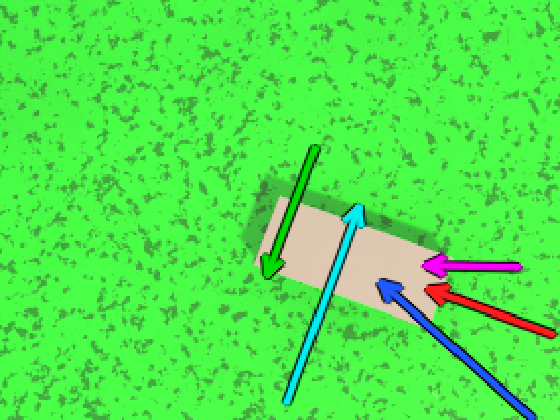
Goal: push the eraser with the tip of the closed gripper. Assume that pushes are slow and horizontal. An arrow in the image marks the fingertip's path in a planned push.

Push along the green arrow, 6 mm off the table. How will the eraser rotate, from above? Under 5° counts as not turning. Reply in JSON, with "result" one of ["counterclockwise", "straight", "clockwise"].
{"result": "counterclockwise"}
